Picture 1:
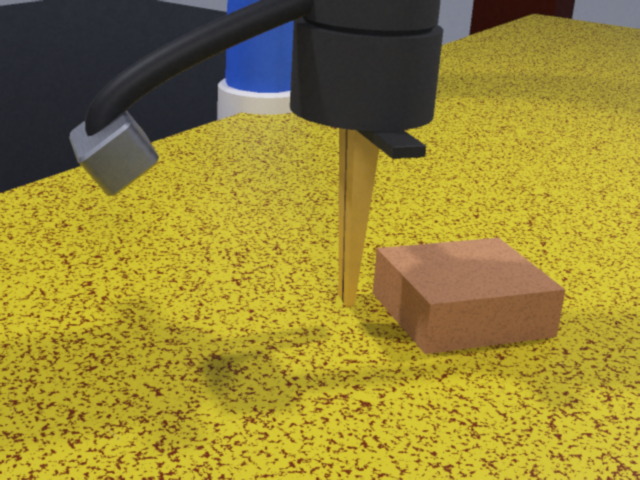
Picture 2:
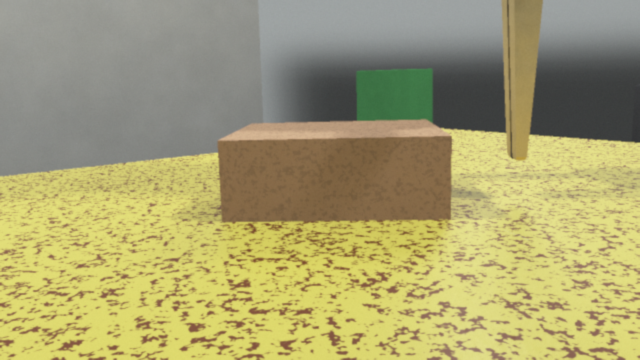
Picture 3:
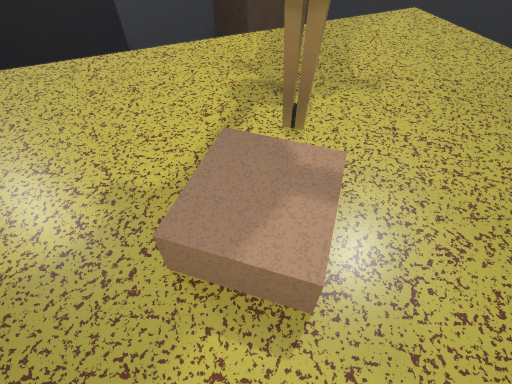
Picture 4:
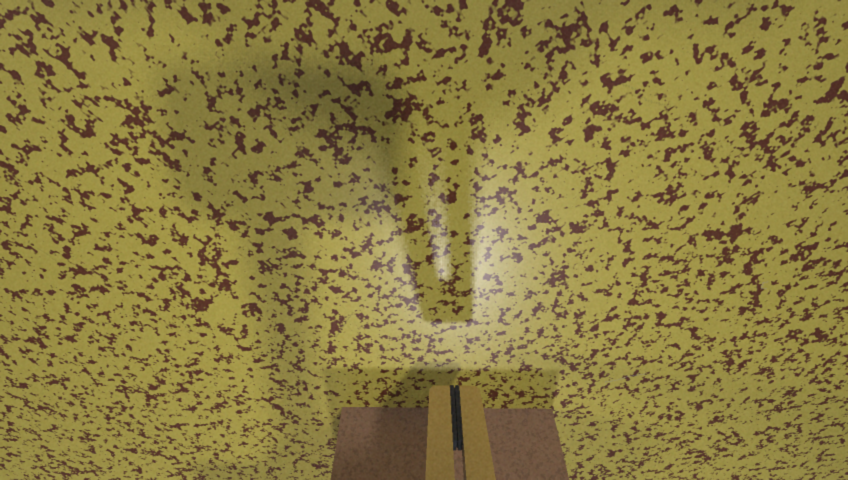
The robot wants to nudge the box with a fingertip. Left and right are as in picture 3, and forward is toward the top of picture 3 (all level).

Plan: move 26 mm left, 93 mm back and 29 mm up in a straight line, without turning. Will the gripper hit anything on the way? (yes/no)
yes
